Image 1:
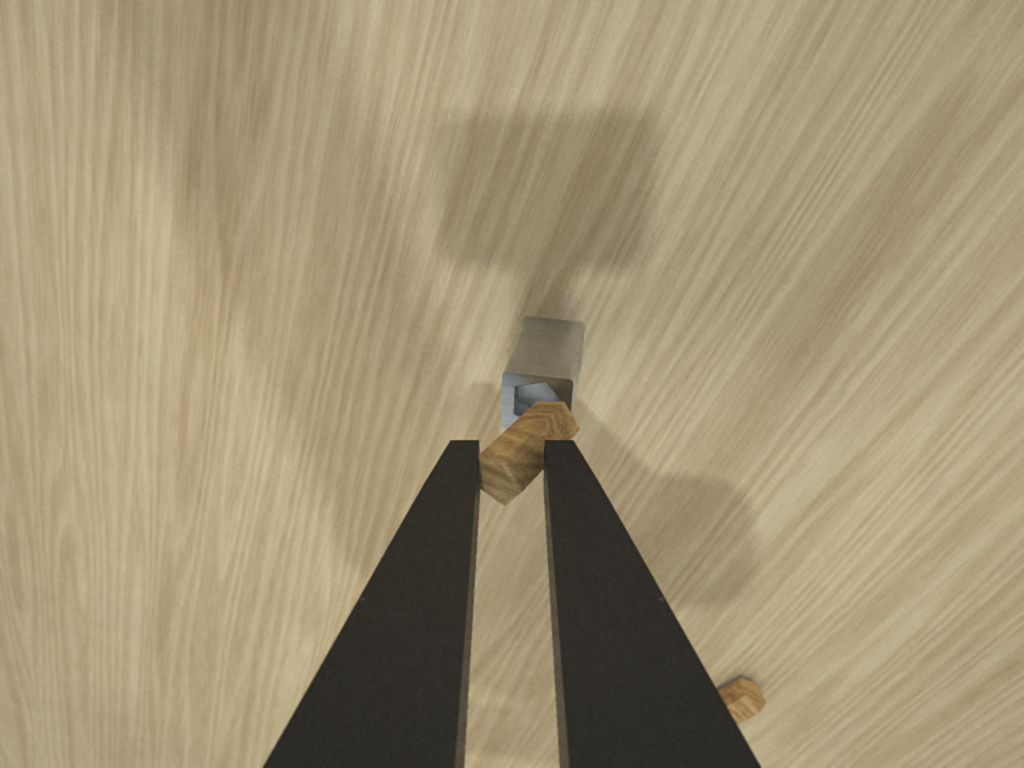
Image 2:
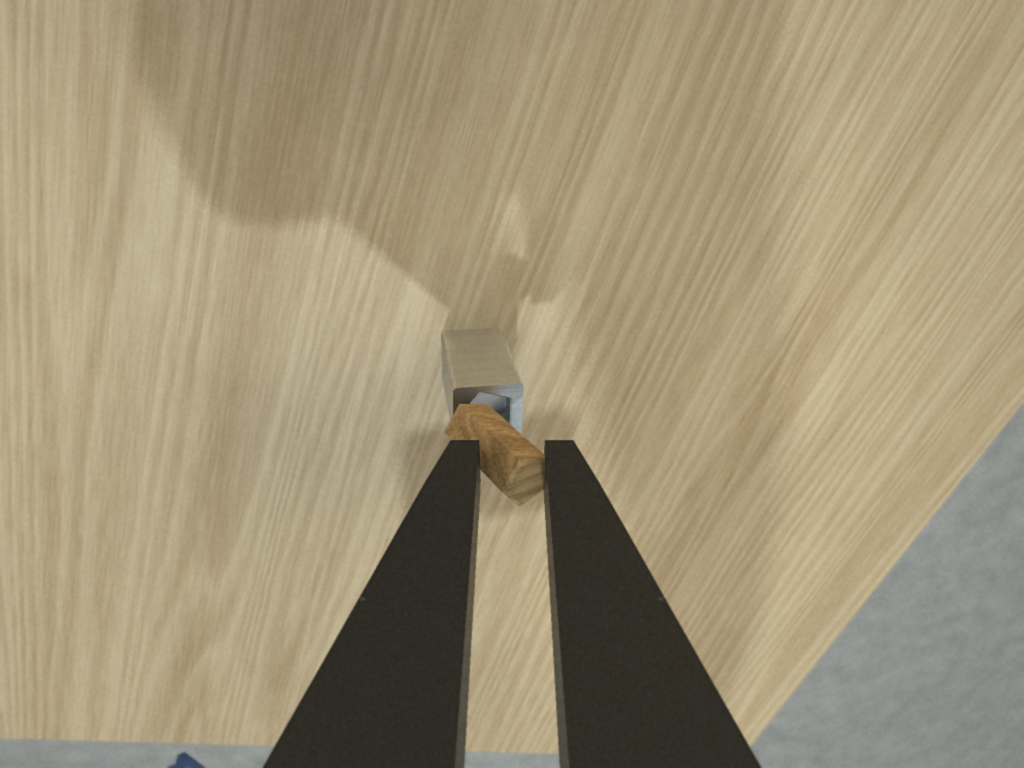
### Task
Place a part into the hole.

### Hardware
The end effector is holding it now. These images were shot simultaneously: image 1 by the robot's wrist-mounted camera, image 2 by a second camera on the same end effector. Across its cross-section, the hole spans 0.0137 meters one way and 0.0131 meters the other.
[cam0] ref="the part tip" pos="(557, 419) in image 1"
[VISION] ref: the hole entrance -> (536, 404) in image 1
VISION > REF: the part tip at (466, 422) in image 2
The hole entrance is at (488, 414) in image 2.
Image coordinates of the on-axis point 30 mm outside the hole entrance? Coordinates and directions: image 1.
(515, 477)
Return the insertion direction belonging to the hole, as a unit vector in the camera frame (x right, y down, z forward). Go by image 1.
[0.18, -0.51, 0.84]
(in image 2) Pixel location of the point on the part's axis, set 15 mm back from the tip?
(497, 451)
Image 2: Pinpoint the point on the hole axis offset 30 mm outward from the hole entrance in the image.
(508, 487)
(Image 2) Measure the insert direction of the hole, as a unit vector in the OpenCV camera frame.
[-0.18, -0.51, 0.84]
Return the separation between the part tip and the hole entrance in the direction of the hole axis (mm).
4
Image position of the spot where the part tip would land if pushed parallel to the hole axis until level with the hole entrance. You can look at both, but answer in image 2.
(464, 413)
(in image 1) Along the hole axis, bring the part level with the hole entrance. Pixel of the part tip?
(559, 410)
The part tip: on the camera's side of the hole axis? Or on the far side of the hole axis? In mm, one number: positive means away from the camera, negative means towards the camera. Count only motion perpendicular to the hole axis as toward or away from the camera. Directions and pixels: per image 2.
-2
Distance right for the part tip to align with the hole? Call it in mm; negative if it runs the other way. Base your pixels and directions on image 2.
6
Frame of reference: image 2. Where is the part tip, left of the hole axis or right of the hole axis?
left
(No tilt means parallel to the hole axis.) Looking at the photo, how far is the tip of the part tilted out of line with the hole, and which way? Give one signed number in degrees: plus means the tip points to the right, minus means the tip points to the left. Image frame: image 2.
-22°
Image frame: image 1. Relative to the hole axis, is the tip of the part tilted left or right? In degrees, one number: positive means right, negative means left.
21
